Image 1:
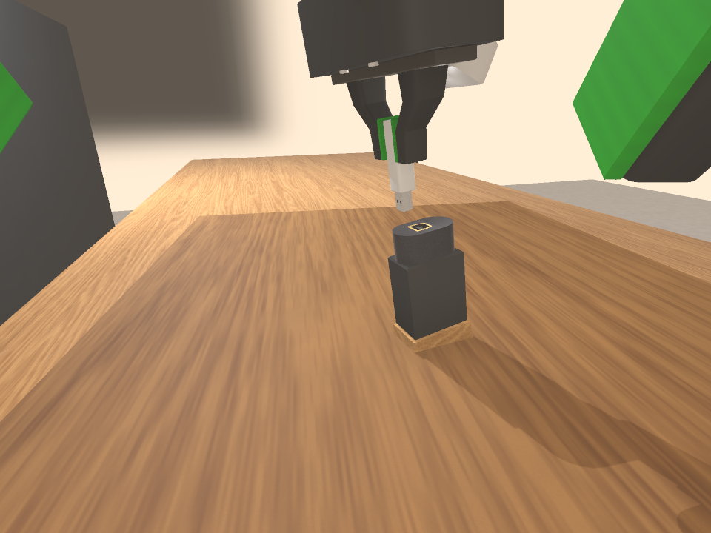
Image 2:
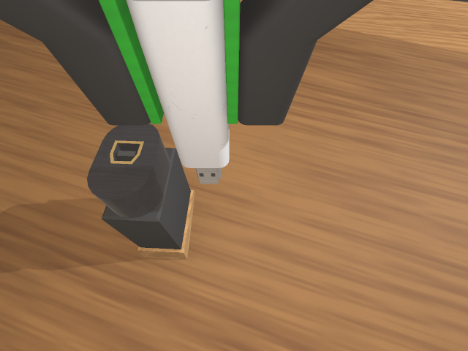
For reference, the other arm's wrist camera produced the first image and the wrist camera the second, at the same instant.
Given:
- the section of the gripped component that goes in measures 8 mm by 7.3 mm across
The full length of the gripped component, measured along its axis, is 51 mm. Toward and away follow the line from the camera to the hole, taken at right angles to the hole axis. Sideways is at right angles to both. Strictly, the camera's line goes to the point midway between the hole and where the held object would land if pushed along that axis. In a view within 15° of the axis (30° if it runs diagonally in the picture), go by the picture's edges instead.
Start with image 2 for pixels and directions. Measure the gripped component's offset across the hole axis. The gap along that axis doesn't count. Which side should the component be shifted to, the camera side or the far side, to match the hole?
The far side, 23.1 mm.
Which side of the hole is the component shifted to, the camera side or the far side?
The camera side, 23.1 mm.
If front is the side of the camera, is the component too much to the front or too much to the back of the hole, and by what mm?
Too much to the front, 23.1 mm.
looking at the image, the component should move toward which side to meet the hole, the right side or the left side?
the left side
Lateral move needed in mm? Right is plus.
-22.6 mm
